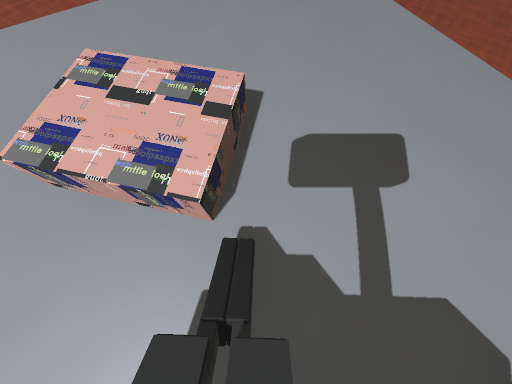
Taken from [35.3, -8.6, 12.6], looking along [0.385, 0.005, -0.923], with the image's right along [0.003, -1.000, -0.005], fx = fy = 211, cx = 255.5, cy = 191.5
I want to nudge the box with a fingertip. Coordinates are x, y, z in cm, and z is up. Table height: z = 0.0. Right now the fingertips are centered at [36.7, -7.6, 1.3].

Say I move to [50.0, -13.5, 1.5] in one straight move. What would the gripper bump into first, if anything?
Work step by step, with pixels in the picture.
Path of the gripper's tip: [238, 249] to [323, 67]
Height above the table: 1.3 cm to 1.5 cm
Nothing is in the way.
Answer: Nothing
